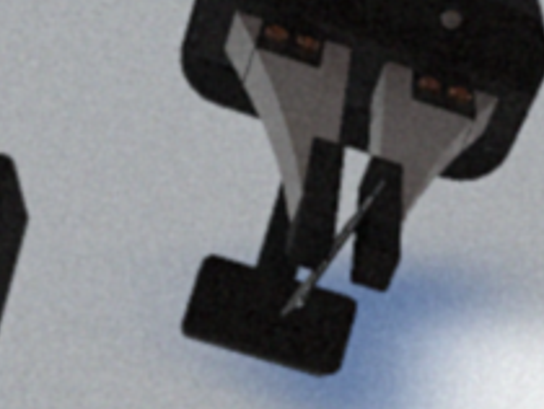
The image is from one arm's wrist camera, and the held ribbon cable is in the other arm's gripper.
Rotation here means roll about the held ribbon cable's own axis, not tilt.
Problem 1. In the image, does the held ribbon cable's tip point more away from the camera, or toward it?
toward
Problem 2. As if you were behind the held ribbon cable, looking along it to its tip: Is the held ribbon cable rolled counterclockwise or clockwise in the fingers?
counterclockwise
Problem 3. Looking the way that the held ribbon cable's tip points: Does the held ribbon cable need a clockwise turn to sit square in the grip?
yes
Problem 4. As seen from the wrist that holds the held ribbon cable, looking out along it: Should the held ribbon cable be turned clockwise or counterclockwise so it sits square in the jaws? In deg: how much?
clockwise, 19°
